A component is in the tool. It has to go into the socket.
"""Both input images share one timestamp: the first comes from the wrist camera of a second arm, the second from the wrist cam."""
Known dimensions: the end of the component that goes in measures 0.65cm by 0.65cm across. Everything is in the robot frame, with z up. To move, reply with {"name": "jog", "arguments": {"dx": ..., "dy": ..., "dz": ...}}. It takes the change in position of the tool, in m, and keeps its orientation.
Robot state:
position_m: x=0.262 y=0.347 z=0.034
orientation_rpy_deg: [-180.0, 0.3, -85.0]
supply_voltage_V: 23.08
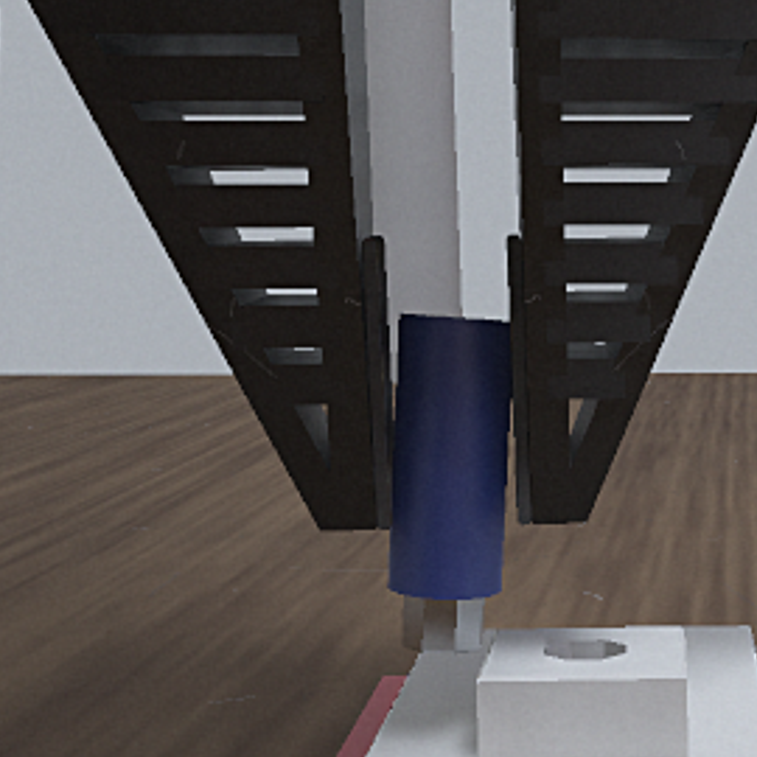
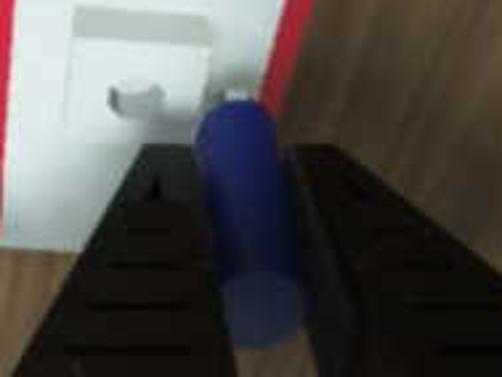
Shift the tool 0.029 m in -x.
{"name": "jog", "arguments": {"dx": -0.029, "dy": 0.000, "dz": 0.000}}

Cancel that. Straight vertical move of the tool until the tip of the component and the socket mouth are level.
{"name": "jog", "arguments": {"dx": 0.000, "dy": 0.000, "dz": 0.000}}
